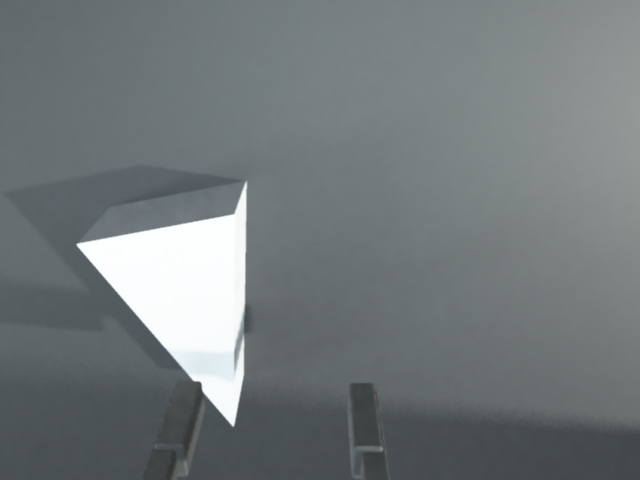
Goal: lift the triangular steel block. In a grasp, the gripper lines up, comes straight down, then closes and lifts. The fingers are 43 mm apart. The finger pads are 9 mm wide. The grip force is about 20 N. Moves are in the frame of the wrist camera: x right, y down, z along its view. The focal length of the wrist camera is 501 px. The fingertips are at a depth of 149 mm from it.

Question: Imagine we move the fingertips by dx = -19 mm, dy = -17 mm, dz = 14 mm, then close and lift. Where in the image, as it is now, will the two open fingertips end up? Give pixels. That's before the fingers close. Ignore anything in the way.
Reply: (156, 329) and (288, 331)

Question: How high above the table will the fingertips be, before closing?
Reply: 11 mm

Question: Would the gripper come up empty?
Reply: No.

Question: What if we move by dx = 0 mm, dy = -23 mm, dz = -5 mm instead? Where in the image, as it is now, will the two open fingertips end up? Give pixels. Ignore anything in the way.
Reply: (199, 321) and (349, 323)
